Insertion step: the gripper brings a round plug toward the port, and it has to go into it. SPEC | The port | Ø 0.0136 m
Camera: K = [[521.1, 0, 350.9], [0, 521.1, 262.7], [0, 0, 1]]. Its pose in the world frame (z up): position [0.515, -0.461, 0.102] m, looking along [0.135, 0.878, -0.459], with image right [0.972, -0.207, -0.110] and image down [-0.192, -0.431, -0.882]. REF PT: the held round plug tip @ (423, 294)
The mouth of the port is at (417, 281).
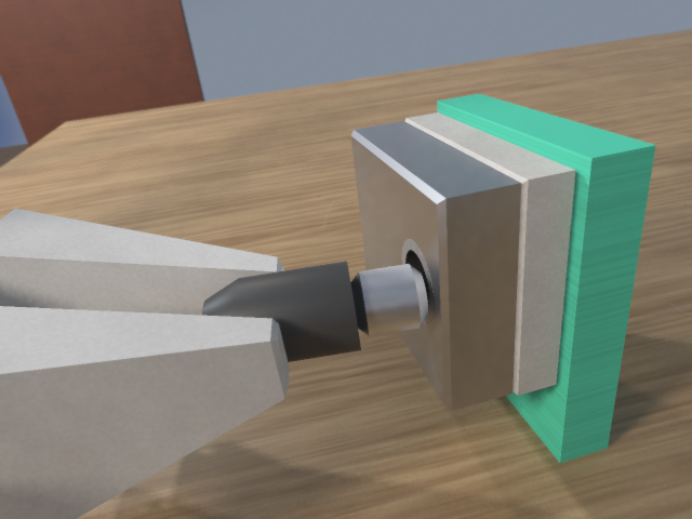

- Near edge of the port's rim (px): (427, 278)
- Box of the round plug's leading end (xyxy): [418, 272, 428, 316]
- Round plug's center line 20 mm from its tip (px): (324, 310)
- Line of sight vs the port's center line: 73°
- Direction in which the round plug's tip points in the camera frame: [0.99, -0.16, 0.02]
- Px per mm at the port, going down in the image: 4.8
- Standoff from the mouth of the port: 1.0 mm
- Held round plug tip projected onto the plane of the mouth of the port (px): (427, 293)
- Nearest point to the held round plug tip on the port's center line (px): (412, 282)

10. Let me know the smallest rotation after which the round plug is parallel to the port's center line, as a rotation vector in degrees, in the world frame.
[0, 1, 10]

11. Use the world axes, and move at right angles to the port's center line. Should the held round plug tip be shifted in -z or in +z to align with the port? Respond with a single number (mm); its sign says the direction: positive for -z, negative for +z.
+0.2

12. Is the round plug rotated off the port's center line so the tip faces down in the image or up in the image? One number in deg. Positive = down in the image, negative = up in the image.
+4

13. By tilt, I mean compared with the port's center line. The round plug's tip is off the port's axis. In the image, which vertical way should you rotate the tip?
Up

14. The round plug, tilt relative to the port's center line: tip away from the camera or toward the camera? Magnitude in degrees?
Toward, 9°

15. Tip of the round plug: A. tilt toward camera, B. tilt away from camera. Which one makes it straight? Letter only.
B

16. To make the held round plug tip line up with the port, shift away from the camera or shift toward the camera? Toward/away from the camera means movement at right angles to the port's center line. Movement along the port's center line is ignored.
Away

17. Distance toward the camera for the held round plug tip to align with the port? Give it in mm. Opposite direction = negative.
-4.9

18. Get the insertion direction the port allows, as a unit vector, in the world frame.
[1.00, 0.05, 0.00]

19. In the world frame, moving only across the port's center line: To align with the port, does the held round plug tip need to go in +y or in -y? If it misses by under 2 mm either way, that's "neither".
+y

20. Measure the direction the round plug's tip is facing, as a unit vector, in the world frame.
[0.99, -0.12, 0.02]
